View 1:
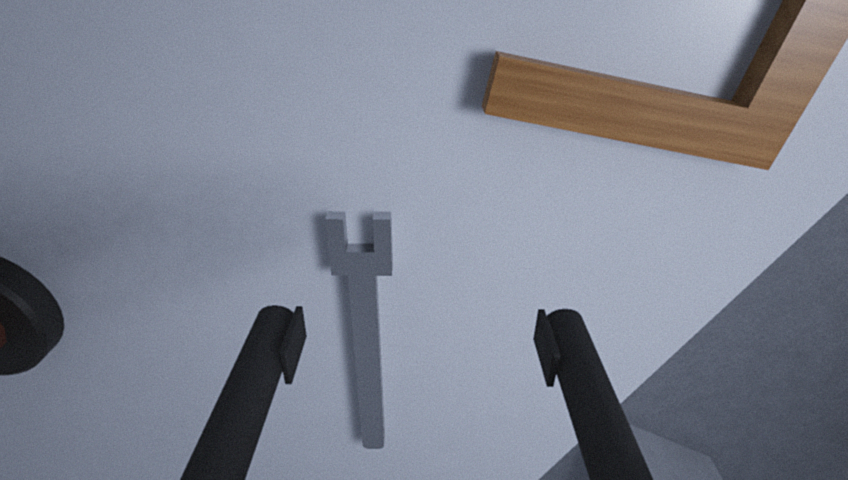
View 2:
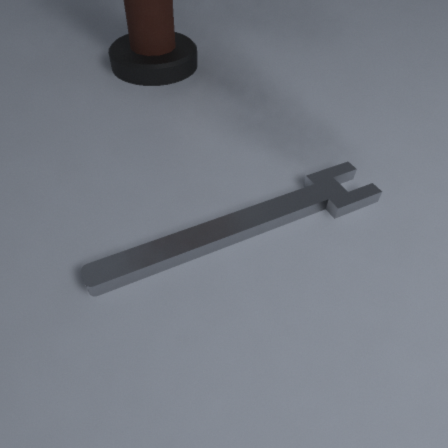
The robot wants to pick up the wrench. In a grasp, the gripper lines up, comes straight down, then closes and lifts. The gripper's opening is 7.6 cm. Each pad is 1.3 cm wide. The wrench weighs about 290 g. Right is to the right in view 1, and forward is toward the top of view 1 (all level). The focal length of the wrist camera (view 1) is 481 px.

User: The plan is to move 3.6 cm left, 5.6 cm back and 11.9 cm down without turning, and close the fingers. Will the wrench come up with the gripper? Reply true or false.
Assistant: true

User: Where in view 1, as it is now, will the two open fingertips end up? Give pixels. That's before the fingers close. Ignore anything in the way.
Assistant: (299, 265) and (426, 266)
